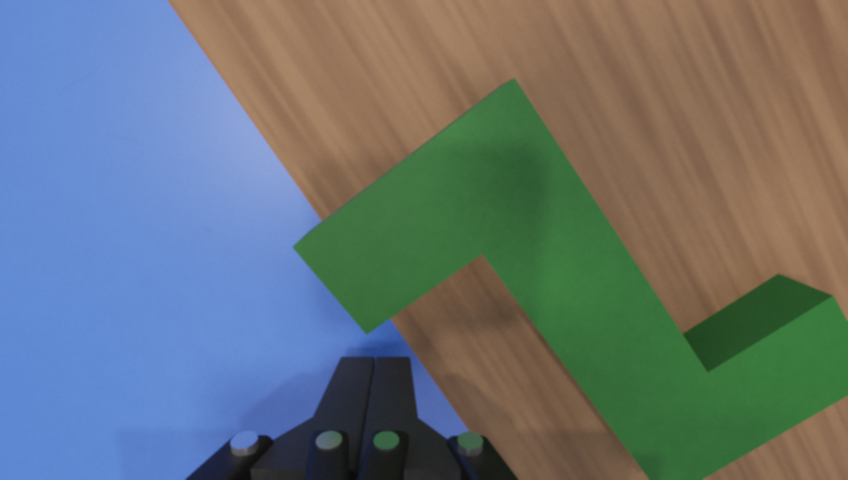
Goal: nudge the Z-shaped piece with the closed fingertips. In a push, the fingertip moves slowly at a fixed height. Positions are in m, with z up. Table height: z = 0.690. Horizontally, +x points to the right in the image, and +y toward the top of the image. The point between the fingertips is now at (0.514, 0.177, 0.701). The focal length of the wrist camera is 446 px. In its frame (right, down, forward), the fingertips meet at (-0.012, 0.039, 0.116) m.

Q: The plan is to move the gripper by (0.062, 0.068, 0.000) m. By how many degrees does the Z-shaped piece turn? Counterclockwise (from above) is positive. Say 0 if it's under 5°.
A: -45
